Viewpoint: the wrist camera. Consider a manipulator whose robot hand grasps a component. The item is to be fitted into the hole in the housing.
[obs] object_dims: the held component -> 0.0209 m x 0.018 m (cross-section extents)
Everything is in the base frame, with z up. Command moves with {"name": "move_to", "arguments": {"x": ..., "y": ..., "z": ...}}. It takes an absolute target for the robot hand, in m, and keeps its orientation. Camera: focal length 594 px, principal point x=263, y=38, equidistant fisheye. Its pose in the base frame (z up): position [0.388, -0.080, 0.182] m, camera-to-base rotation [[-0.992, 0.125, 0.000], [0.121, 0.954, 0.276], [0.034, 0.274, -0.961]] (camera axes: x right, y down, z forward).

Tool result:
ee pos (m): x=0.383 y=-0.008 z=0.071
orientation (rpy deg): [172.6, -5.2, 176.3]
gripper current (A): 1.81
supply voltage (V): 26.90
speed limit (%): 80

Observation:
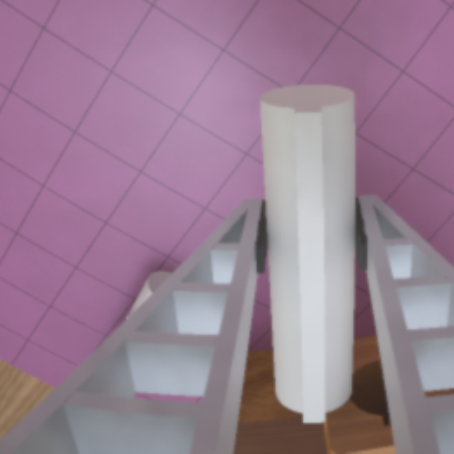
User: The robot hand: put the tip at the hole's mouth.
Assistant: {"name": "move_to", "arguments": {"x": 0.366, "y": -0.005, "z": 0.072}}
